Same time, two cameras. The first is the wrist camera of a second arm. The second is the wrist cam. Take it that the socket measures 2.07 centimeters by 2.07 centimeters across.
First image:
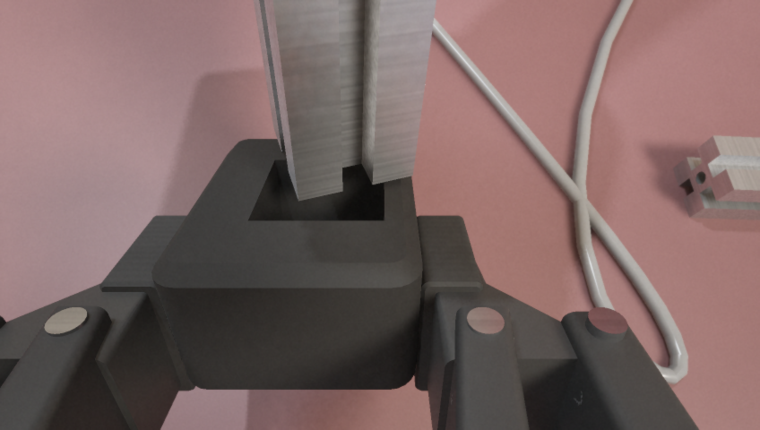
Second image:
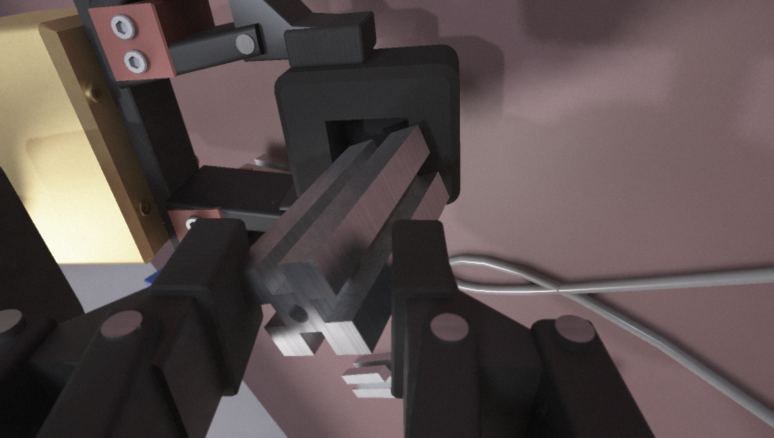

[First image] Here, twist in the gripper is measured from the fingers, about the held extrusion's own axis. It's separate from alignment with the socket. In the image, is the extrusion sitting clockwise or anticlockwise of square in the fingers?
anticlockwise
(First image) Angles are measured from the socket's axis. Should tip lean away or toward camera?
toward
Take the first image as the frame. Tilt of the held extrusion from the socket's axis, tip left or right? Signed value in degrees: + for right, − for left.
-0.9
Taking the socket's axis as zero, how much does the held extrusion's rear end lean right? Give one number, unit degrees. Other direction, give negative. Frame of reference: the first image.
0.9
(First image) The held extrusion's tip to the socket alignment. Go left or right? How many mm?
Left, 3 mm
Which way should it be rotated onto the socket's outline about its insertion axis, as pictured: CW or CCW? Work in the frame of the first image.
CW
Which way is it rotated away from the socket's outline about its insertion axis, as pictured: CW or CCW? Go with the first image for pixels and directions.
CCW
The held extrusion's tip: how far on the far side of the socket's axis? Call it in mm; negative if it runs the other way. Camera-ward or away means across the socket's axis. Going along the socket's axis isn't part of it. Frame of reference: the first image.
7
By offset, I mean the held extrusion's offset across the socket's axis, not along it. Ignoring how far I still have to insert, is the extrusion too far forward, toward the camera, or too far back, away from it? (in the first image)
It's too far back.
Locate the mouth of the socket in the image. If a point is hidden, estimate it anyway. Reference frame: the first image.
[323, 186]
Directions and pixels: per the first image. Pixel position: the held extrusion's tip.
[340, 151]
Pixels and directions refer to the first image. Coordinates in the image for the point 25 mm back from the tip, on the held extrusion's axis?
[336, 11]
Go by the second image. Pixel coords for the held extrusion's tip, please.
[398, 171]
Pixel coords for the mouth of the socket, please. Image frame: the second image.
[370, 158]
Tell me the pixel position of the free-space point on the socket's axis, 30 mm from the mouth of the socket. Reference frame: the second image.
[347, 220]
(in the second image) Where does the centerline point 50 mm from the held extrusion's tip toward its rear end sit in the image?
[297, 313]
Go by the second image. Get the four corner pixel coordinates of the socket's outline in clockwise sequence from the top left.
[324, 120], [408, 117], [413, 193], [337, 194]
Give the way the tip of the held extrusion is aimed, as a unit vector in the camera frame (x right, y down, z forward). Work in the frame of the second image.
[0.36, -0.55, 0.75]
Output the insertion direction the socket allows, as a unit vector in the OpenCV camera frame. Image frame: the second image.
[0.12, -0.53, 0.84]
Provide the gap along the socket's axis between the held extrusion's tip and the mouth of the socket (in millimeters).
3 mm
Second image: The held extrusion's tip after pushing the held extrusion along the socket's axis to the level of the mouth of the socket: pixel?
[399, 166]
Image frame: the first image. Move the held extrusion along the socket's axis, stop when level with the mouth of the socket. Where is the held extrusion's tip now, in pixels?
[341, 167]
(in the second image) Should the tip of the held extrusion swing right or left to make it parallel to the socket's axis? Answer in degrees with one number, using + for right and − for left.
-12.5
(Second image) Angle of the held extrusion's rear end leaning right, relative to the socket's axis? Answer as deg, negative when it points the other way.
-12.5
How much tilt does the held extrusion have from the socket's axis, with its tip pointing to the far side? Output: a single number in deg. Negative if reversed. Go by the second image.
-7.5
